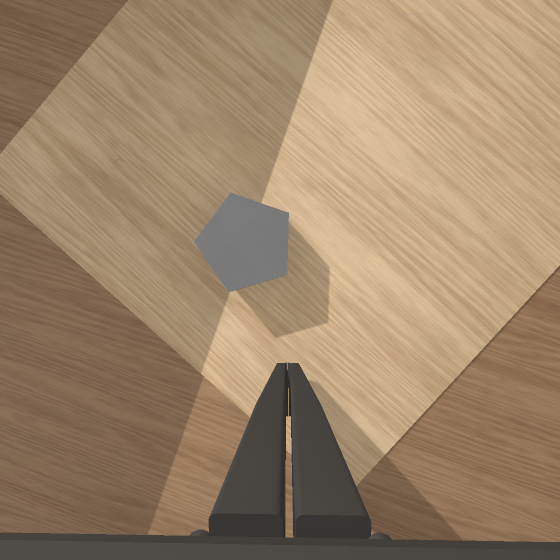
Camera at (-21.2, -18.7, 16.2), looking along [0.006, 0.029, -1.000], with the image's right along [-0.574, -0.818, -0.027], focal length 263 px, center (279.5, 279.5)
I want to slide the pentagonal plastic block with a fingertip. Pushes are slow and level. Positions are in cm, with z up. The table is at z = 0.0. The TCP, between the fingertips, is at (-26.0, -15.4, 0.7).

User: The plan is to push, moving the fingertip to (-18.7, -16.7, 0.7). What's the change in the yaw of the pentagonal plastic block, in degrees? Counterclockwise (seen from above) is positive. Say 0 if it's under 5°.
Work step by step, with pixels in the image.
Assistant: The push goes from (287, 375) to (234, 262).
In the image, it goes mostly up.
The center of mass is at (248, 245).
The push's line passes left of the center of mass.
Pushing up, left of the center of mass, turns it clockwise.
Answer: -26

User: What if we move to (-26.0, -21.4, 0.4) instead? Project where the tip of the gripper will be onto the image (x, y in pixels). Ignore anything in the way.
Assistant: (369, 317)

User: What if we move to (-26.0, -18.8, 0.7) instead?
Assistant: (335, 342)

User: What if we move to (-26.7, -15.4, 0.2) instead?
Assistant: (294, 381)
